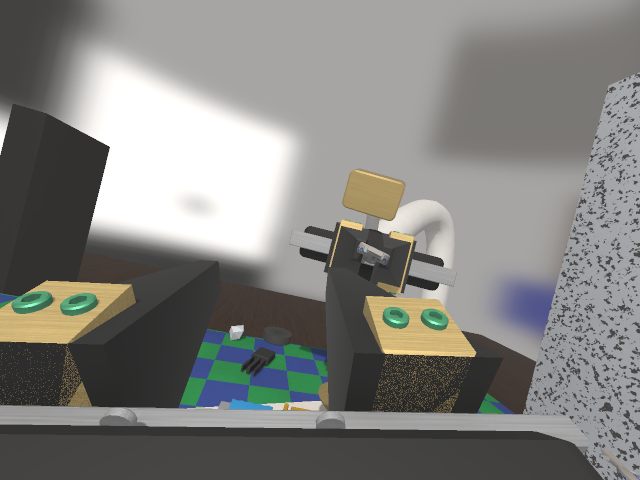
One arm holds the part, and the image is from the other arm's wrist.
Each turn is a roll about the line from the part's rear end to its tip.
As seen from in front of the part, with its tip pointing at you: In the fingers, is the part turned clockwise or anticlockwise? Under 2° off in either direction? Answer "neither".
clockwise
